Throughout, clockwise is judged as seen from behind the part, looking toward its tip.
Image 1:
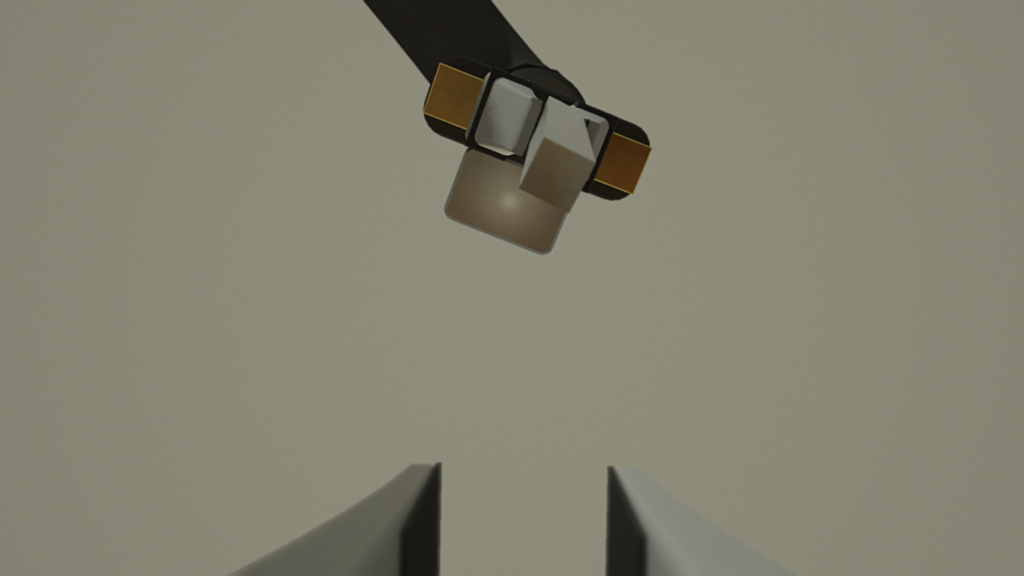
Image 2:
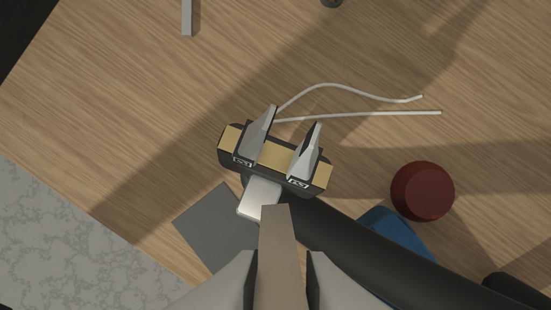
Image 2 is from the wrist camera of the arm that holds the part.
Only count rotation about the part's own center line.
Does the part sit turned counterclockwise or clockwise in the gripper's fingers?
counterclockwise

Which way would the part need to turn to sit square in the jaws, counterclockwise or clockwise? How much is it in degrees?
5 deg clockwise
